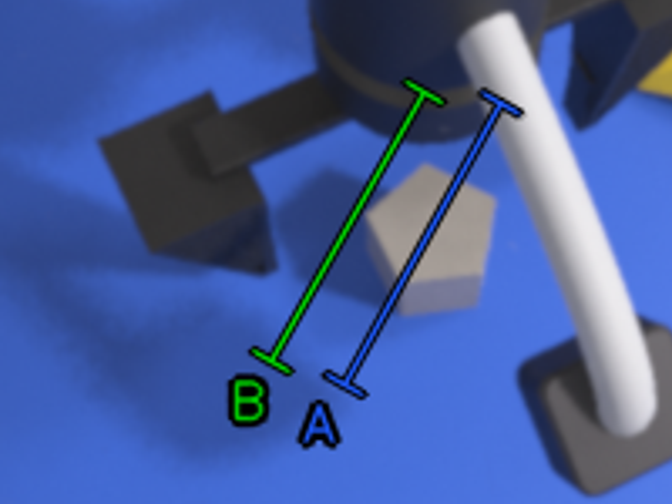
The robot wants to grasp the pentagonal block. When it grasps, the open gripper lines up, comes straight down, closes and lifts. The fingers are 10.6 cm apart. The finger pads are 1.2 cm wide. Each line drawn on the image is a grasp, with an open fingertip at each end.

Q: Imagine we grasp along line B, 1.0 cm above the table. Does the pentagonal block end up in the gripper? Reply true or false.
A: false
